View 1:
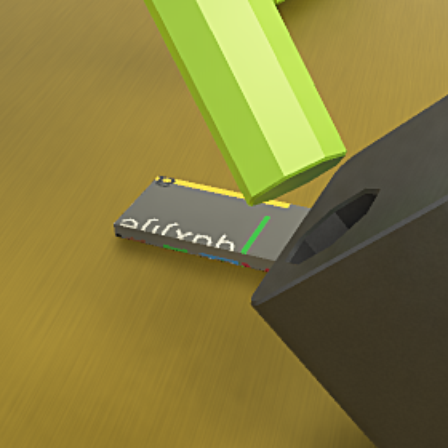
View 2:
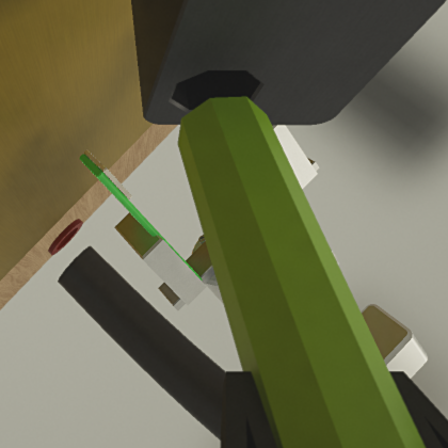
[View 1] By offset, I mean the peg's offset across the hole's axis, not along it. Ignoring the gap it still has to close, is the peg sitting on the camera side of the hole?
No
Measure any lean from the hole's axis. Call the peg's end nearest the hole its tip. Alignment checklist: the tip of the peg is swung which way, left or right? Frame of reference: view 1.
left
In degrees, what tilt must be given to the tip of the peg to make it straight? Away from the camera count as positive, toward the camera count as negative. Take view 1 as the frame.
+17°
